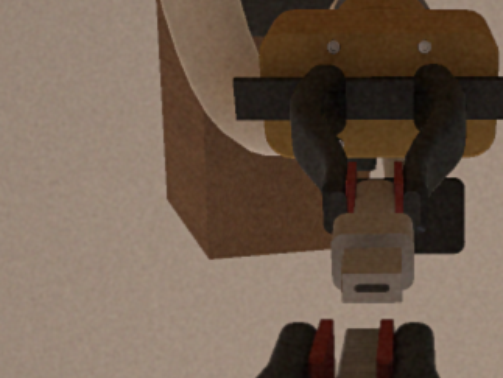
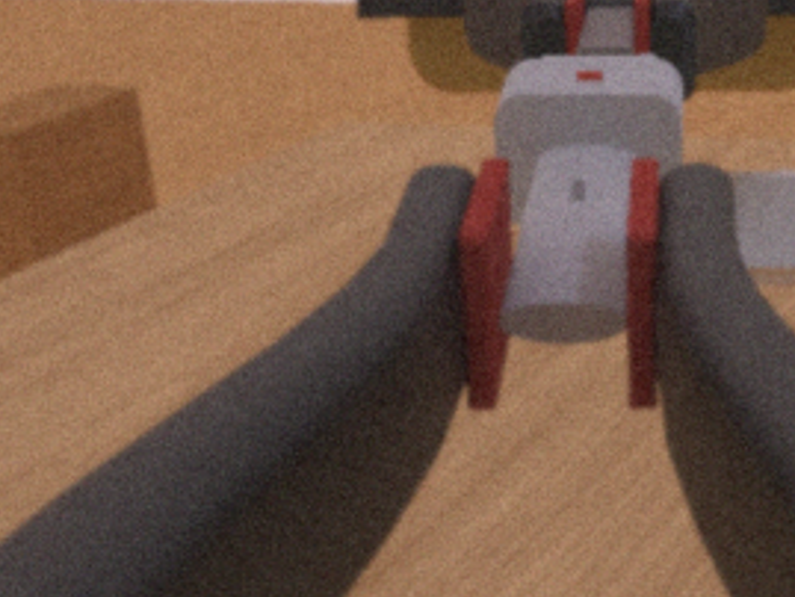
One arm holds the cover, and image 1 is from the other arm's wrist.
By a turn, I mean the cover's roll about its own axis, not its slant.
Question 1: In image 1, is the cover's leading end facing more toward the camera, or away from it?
Toward

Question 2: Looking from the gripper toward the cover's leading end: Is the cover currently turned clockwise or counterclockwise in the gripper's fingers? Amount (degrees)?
0°
